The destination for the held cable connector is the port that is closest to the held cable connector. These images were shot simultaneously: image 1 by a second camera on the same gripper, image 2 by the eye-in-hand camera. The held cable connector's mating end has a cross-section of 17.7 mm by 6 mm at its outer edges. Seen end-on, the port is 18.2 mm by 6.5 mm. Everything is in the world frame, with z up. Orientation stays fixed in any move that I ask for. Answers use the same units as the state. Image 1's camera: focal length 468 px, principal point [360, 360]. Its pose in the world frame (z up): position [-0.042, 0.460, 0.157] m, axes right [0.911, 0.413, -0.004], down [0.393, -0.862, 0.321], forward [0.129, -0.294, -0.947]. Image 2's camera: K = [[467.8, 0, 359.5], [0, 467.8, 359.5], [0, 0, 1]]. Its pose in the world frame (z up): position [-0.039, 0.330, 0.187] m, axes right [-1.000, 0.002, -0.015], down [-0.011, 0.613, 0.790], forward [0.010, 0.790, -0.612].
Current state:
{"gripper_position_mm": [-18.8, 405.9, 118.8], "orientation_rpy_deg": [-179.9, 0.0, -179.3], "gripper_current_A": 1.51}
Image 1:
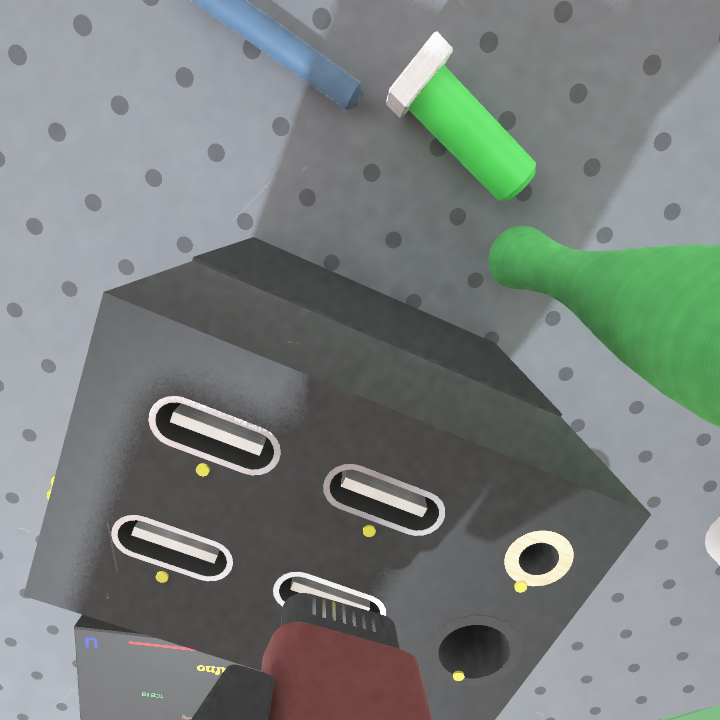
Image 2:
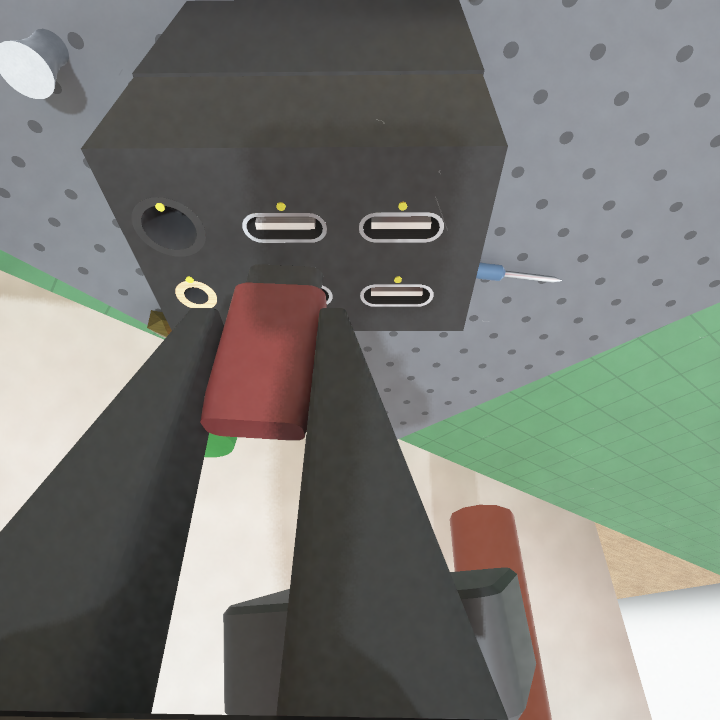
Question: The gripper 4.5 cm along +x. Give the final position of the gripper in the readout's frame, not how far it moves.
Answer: [26.2, 405.9, 118.8]

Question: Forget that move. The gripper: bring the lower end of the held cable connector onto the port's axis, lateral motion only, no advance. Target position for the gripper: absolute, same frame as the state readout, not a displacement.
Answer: [-18.2, 399.5, 118.8]
